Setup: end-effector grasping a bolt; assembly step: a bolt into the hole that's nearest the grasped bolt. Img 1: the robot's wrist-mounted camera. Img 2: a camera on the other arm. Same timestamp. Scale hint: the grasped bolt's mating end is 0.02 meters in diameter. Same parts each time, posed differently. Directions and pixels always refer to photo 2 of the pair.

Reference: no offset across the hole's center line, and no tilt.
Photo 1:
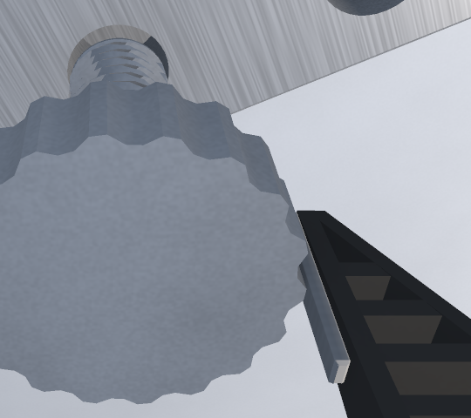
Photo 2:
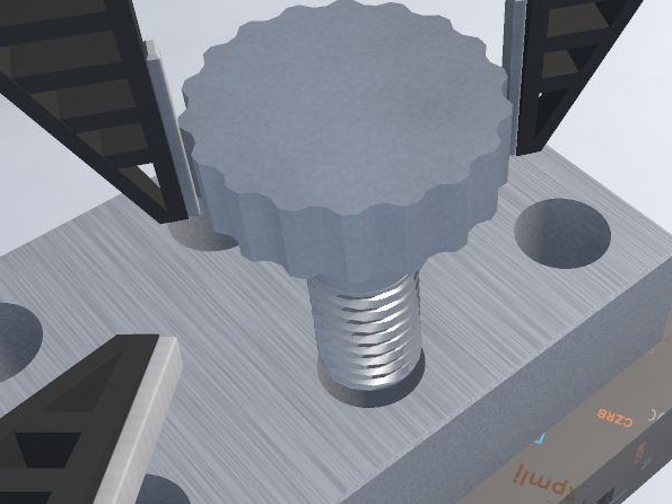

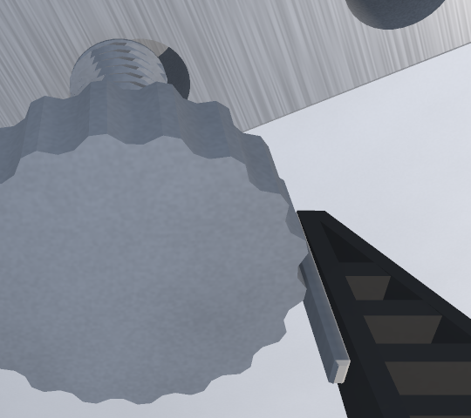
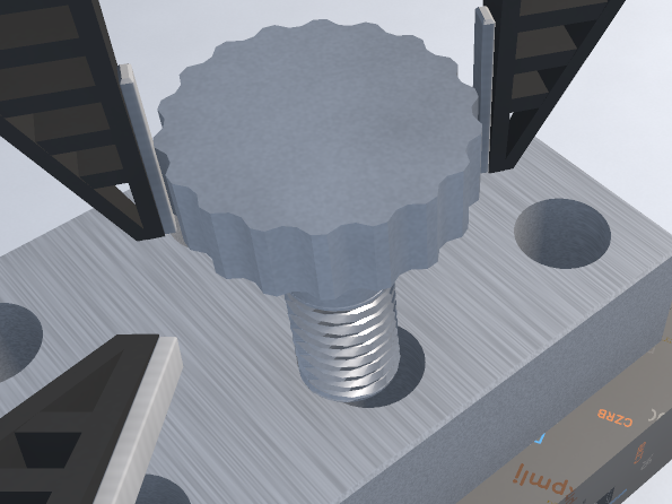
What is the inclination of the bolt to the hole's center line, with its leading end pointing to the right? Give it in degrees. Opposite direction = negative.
0.0
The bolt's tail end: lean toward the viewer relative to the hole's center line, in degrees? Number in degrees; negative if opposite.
0.0
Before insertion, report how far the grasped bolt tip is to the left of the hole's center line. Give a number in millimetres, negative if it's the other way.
4.2
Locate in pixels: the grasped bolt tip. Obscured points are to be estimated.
[349, 362]
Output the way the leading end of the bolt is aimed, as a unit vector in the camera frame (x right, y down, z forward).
[-0.02, 0.62, 0.78]

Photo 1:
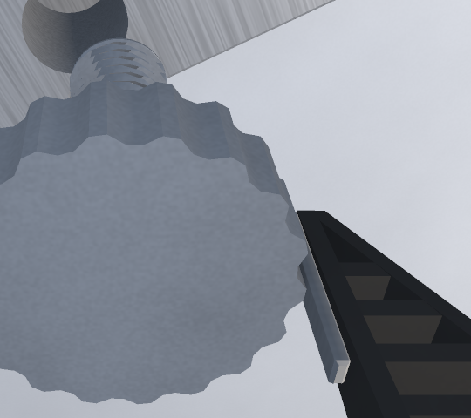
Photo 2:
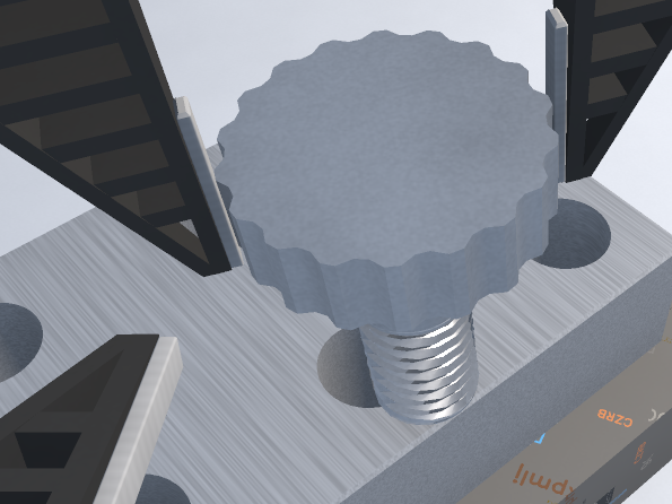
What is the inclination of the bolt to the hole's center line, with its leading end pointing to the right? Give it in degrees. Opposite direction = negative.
4.6
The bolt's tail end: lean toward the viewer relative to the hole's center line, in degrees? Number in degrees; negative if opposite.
0.8
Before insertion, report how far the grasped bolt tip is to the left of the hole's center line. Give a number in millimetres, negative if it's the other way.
-10.1
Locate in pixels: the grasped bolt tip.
[426, 382]
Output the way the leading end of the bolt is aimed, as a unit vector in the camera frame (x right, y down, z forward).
[0.06, 0.60, 0.80]

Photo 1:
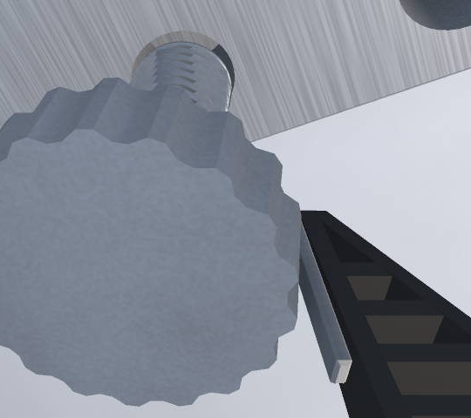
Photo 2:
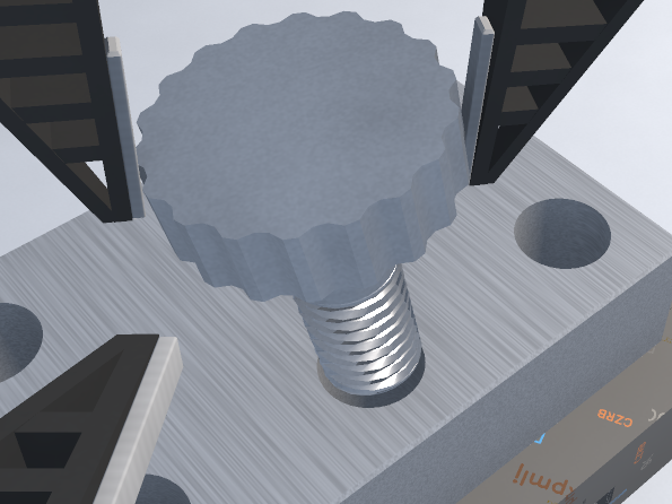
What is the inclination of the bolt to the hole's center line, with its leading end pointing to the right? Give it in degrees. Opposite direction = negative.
7.6
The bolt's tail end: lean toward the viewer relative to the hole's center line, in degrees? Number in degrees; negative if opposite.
1.1
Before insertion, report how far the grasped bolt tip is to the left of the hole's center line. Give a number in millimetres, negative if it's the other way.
-0.3
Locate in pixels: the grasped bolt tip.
[371, 354]
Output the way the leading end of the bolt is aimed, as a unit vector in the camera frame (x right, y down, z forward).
[0.10, 0.59, 0.80]

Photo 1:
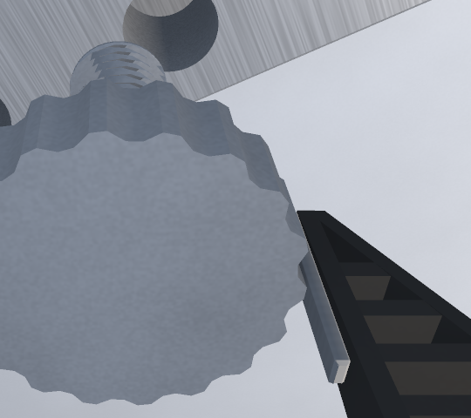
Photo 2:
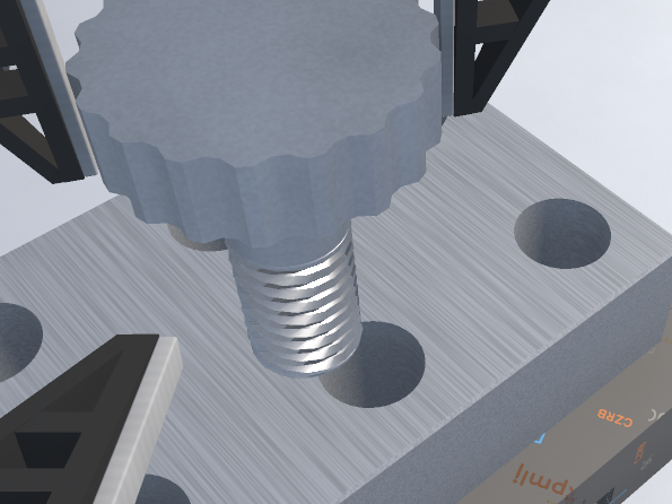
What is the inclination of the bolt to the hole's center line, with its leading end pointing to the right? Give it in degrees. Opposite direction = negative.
0.1
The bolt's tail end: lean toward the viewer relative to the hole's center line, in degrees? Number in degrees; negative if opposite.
-0.9
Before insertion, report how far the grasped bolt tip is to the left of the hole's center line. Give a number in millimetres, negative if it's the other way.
11.0
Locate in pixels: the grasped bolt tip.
[306, 336]
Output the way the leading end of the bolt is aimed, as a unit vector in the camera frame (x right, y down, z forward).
[-0.02, 0.63, 0.78]
